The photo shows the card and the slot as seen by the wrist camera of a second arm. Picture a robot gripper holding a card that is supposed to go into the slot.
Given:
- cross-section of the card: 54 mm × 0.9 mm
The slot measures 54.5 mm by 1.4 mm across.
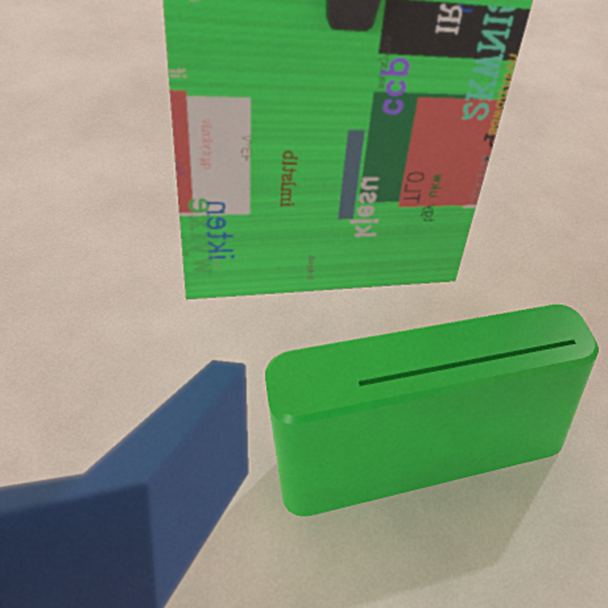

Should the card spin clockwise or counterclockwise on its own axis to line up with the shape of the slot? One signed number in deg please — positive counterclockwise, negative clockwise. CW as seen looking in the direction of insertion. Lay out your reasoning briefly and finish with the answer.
Across its tip, its midline runs from (193, 298) to (448, 281)
Matched to the slot, that would run from (193, 300) to (448, 279)
So it's rolled about 1° clockwise
=> 1

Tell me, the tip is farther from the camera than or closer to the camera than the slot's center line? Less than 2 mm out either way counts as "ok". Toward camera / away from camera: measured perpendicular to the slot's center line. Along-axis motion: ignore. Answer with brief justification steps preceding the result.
Tip at (329, 289), slot at (472, 361)
Gap along the axis ≈ 27.6 mm
Pushed straight in, it lands at (332, 371)
Its miss has a component of 19.4 px closer to the camera
Scale that way ≈ 3.49 px/mm
Offset = 19.4 / 3.49 = 5.6 mm
=> closer

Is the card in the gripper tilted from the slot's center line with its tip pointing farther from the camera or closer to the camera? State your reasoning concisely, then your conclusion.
If it were straight, the card would be seen about 43° from end-on
It's seen about 45° from end-on
Its top leans 45 - 43 = 2° farther from the camera, so its tip points closer to the camera
=> closer

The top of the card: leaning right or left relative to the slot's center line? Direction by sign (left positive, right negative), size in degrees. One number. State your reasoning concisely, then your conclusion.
Tip at (329, 289)
50 mm back along its center line: (354, 64)
If it were straight, that would be at (321, 65)
The difference has a component of 32.0 px right
At about 6.52 px/mm, that's 32.0 / 6.52 = 4.9 mm
Its top leans asin(4.9 / 50) = 6° that way, so its tip points left
=> -6
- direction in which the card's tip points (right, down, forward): [-0.20, 0.75, 0.63]
